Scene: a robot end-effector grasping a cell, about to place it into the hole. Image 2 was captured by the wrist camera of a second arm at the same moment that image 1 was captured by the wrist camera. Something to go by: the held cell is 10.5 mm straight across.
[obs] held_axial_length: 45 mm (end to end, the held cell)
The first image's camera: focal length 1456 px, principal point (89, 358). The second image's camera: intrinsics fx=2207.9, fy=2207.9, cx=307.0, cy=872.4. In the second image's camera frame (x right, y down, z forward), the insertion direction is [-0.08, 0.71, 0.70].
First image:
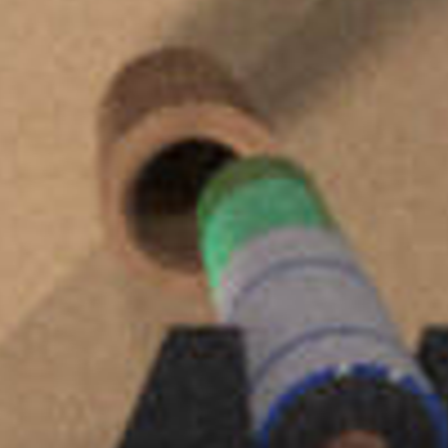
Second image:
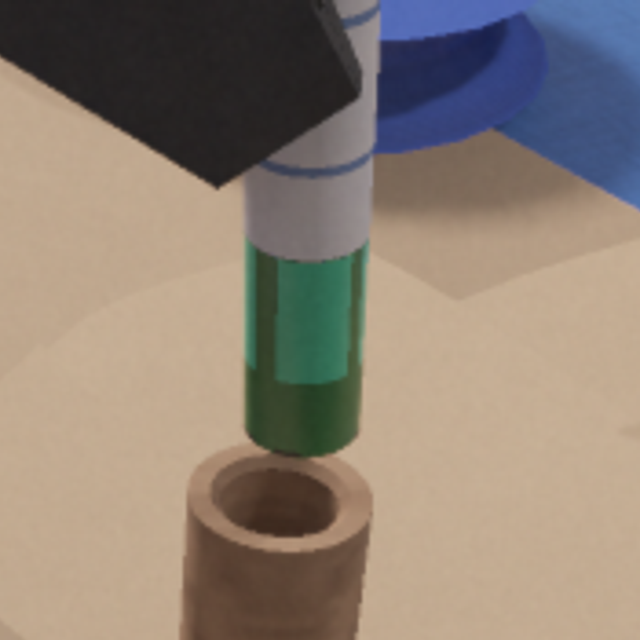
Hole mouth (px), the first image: (196, 202)
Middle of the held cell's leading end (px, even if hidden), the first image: (261, 215)
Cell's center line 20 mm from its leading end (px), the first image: (293, 300)
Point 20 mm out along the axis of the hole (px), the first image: (215, 262)
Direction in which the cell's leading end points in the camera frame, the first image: [0.00, -0.38, 0.92]
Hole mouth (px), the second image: (280, 494)
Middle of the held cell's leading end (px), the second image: (301, 428)
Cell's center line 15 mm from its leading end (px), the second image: (305, 277)
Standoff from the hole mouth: 1.1 cm
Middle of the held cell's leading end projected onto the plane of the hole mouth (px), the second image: (292, 524)
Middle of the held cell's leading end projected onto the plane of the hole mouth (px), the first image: (248, 187)

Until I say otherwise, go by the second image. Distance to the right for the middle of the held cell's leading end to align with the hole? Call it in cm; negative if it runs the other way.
-0.1

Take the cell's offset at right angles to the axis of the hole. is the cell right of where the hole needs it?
yes

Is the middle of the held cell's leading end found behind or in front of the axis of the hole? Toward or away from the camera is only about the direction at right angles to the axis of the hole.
In front

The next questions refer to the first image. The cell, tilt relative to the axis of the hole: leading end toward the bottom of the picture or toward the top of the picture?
Up
